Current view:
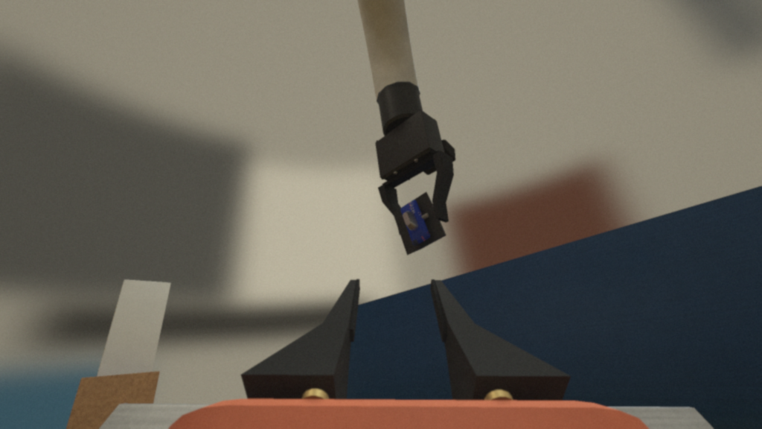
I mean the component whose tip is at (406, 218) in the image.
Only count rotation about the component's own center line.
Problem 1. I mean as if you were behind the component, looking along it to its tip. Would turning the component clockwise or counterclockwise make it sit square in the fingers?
Counterclockwise
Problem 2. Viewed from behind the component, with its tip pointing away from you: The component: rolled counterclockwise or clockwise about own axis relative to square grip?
Clockwise
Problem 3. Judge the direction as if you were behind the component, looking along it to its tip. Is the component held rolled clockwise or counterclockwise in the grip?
Clockwise
